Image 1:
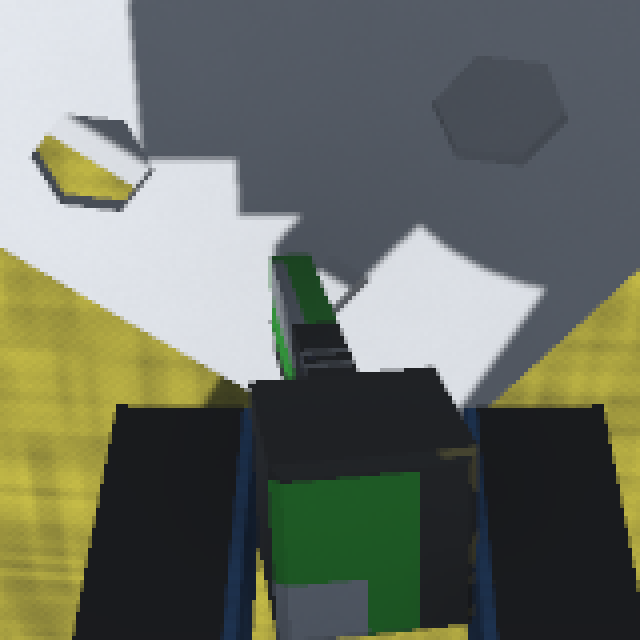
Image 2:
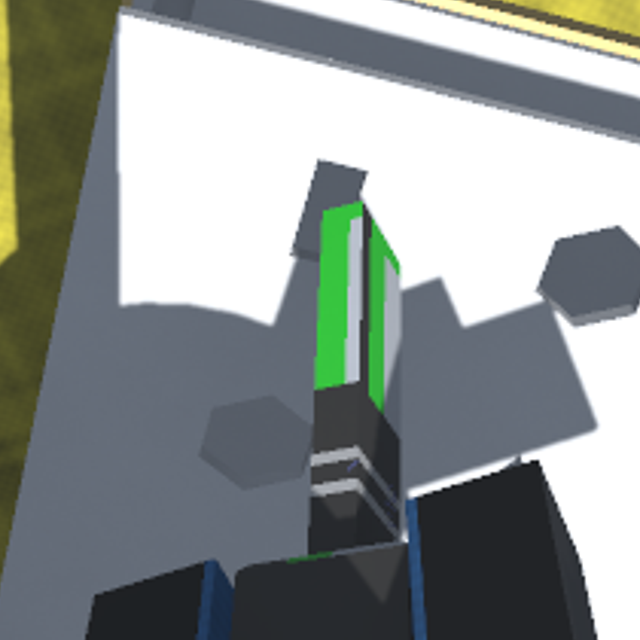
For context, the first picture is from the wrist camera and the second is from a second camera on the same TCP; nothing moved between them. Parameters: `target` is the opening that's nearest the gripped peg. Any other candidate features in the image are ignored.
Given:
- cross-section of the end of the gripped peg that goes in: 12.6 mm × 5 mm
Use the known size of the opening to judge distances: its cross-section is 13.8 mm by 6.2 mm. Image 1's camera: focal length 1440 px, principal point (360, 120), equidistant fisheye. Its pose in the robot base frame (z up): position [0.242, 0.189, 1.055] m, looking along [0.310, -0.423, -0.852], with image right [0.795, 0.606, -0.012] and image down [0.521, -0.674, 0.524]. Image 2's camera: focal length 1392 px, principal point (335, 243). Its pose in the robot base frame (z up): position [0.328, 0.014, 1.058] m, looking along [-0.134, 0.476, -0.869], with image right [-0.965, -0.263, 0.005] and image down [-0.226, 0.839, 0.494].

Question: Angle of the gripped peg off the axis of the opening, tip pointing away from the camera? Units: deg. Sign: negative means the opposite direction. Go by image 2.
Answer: -21.4
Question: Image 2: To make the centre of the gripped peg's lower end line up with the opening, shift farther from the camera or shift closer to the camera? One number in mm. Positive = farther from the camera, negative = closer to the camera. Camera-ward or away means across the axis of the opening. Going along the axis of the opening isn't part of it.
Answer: -1.4
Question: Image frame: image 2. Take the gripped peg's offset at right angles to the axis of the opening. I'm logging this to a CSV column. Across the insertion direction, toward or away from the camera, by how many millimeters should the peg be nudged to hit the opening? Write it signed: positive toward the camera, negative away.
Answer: 1.4
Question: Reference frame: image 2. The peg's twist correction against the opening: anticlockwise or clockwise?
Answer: The twist correction is clockwise.
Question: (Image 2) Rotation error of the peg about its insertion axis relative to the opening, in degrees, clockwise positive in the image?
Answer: -37.3
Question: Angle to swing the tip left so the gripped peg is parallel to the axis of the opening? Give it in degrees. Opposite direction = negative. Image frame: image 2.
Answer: 2.4
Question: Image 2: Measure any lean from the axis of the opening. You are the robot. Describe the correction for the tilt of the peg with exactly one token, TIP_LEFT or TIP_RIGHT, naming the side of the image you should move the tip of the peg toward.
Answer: TIP_LEFT
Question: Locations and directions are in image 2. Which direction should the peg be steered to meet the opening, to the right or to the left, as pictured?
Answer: It should be steered to the left.
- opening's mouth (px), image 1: (319, 301)
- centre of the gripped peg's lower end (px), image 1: (291, 302)
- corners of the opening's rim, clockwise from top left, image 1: (331, 255), (370, 279), (307, 344), (268, 322)
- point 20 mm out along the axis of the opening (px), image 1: (313, 406)
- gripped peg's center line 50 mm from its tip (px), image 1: (351, 478)
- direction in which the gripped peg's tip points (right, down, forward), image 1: [-0.16, -0.21, 0.96]
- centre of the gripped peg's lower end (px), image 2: (362, 238)
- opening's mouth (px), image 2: (328, 214)
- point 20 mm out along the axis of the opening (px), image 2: (328, 301)
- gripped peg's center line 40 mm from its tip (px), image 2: (356, 544)
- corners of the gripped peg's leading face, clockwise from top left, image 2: (322, 211), (362, 201), (400, 264), (362, 273)
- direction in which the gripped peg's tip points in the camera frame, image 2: [0.03, -0.78, 0.63]
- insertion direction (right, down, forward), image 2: [-0.01, -0.49, 0.87]
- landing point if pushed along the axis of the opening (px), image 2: (361, 223)
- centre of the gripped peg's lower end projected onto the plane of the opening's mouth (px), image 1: (293, 284)
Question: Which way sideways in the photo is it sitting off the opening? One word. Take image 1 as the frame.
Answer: left
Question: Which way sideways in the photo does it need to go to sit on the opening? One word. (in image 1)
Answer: right
